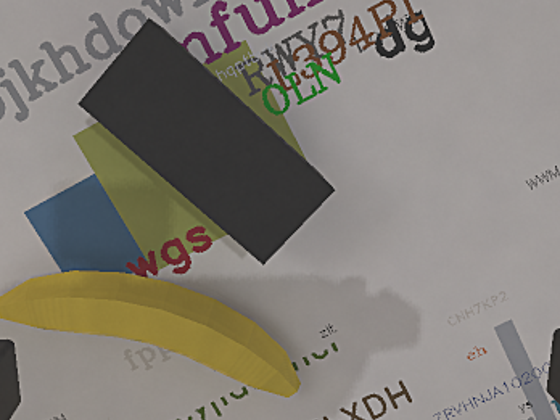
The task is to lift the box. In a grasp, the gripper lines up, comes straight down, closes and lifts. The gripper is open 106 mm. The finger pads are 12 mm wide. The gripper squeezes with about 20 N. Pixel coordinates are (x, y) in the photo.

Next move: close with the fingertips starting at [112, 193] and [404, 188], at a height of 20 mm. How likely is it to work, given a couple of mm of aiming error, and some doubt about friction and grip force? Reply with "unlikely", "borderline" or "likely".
borderline
